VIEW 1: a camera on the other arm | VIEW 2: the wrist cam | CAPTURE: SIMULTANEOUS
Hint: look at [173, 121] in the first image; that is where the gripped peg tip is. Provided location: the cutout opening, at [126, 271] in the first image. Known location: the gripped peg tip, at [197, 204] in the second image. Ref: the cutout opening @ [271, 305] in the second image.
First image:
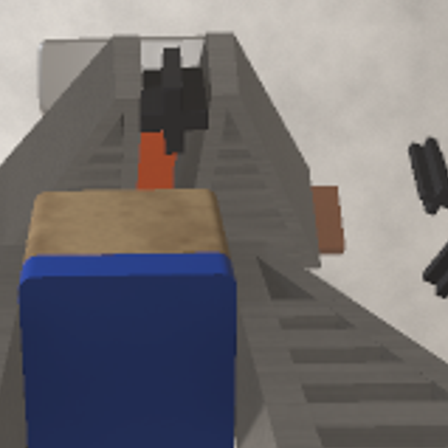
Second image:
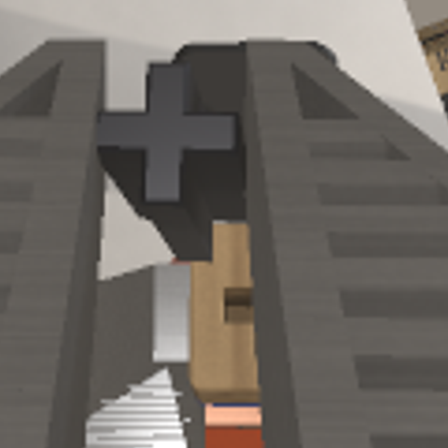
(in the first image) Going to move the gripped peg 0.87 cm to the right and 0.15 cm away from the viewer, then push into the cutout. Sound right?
Not yet. That move goes the wrong way. Tilt the gripped peg's rear end 2 degrees to the left and 3 degrees toward the viewer, pivoting on its tip. Twist it 2 degrees anticlockwise, as seen from its rear end. Shift the gripped peg 0.87 cm to the left and 0.15 cm away from the viewer. Then guide it straight in.
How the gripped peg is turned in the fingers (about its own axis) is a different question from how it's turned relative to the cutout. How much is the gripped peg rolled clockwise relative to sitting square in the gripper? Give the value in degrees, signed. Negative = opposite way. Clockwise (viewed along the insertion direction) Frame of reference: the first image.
2
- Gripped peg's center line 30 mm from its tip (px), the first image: [172, 82]
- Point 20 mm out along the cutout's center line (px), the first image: [125, 210]
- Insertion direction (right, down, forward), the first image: [-0.03, 0.36, -0.93]
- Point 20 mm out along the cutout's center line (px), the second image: [273, 280]
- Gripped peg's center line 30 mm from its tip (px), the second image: [171, 146]
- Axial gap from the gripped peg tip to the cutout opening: 5.42 cm
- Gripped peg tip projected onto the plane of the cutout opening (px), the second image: [209, 289]
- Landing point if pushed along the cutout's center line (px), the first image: [194, 255]
